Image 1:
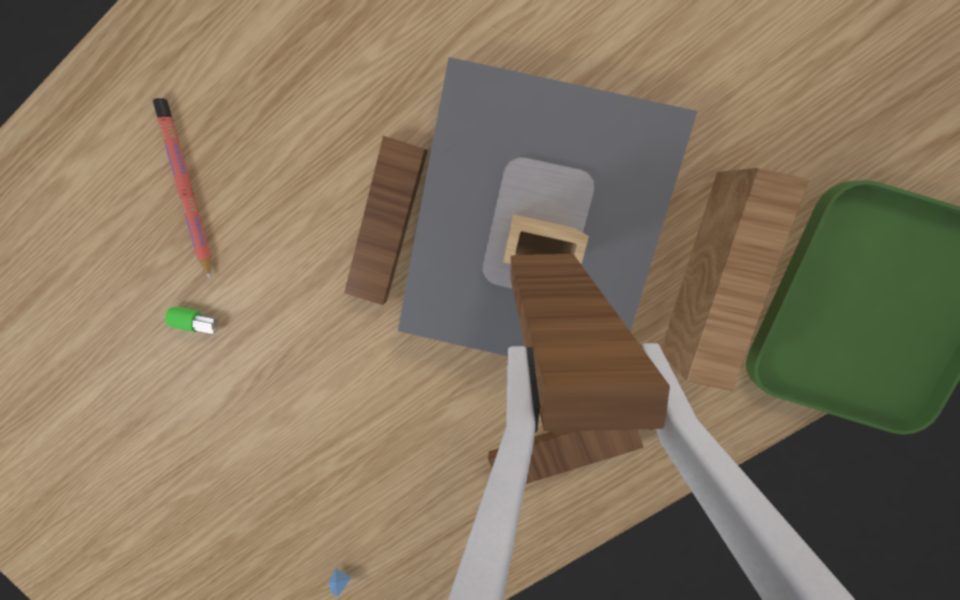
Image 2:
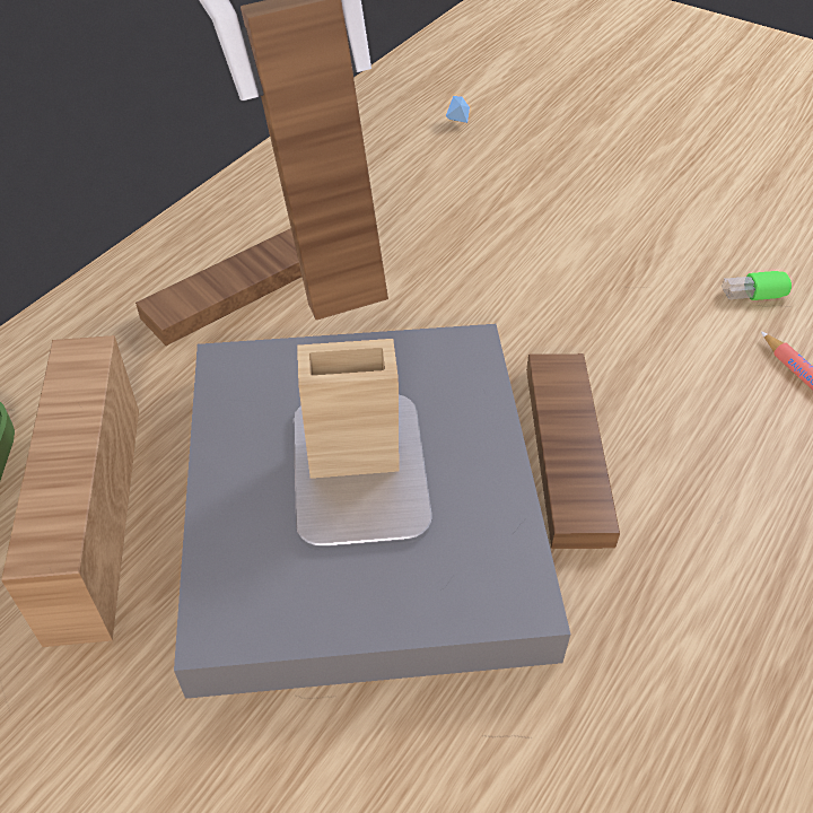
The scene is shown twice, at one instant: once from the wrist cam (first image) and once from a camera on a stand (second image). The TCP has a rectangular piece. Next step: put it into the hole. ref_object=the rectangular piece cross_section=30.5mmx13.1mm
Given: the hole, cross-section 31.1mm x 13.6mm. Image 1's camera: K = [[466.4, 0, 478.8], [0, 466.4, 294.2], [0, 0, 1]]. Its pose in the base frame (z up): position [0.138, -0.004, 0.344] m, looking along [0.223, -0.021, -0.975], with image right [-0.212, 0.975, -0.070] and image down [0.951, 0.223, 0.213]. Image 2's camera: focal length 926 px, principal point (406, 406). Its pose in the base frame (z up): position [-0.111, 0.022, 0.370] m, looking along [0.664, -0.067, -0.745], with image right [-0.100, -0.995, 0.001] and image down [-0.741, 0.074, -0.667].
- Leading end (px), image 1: (542, 267)
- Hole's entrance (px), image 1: (545, 249)
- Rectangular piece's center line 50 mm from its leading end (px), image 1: (559, 306)
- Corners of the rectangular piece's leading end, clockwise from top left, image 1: (510, 255), (574, 253), (573, 279), (510, 281)
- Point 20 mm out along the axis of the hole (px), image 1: (548, 254)
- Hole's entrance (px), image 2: (346, 361)
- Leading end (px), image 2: (348, 301)
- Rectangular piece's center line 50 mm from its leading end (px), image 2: (326, 189)
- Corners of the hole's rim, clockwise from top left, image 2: (309, 352), (382, 347), (385, 370), (310, 375)
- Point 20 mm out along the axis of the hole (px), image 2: (344, 326)
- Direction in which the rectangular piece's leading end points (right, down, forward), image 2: [0.12, 0.74, 0.66]
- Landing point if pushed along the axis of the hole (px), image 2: (351, 350)
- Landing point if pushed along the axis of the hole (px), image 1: (538, 259)

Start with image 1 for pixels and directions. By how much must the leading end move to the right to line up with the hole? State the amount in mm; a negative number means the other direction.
3.4

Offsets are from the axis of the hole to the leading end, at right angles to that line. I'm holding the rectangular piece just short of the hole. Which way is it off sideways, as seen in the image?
Left.

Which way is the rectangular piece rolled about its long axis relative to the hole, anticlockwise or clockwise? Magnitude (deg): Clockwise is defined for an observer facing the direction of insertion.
Anticlockwise, 13.3°

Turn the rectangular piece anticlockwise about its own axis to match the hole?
No

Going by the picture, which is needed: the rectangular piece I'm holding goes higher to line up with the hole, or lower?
higher

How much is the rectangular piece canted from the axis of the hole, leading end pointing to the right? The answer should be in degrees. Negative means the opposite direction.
-4.4

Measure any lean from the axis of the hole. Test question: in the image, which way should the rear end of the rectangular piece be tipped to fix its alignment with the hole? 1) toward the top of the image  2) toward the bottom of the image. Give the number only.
1

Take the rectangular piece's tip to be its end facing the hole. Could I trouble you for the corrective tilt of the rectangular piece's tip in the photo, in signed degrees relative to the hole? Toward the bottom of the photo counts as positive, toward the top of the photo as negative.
+8.2°
